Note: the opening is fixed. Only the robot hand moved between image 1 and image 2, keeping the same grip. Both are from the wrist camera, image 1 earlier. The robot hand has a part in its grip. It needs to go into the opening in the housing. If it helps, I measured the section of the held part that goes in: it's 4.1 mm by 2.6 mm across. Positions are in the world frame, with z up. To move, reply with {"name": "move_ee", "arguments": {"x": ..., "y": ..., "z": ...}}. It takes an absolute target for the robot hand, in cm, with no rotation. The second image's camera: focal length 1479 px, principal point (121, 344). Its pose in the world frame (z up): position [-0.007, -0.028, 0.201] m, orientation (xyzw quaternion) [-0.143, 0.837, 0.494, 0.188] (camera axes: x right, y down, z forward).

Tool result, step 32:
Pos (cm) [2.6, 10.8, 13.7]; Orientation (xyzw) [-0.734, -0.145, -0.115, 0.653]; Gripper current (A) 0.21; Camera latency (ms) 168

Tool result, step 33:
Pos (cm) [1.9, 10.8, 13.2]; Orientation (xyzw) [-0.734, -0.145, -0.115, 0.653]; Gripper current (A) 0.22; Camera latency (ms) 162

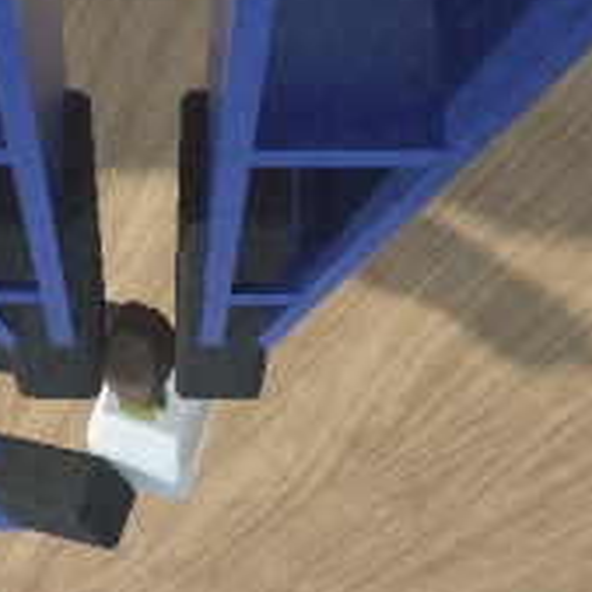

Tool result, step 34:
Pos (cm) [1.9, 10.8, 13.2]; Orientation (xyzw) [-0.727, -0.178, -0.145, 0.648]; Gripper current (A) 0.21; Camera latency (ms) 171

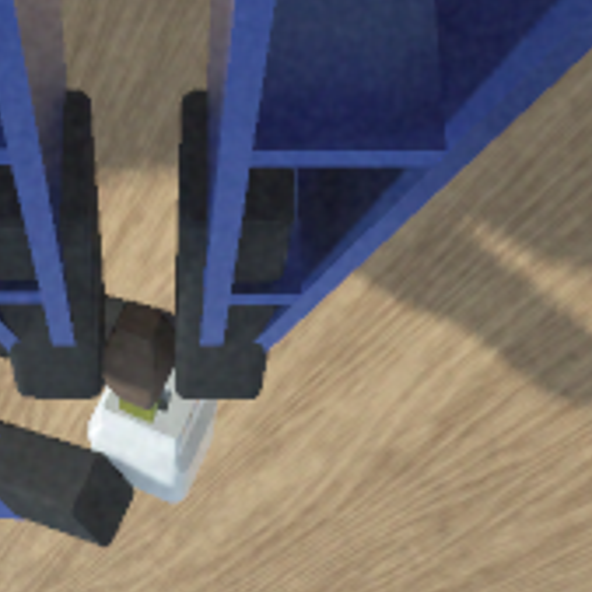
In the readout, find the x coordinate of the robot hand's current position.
1.9

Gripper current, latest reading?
0.21 A

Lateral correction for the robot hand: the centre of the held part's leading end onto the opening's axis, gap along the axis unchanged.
{"name": "move_ee", "arguments": {"x": 1.9, "y": 10.7, "z": 12.9}}
